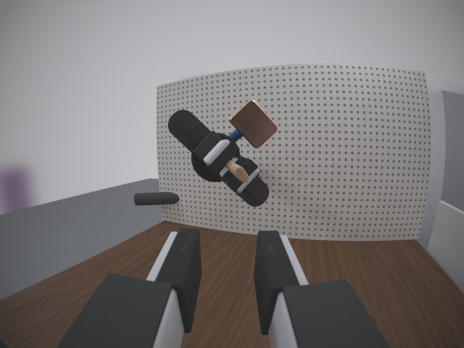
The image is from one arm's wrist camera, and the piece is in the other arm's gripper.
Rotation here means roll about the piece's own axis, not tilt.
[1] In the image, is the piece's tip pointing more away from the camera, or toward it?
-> Toward
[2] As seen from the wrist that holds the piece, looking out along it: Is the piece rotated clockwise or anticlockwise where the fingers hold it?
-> Anticlockwise
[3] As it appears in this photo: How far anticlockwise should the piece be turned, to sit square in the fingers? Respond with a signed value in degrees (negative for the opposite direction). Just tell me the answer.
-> 11
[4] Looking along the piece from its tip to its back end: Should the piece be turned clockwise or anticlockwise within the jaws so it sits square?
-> Anticlockwise
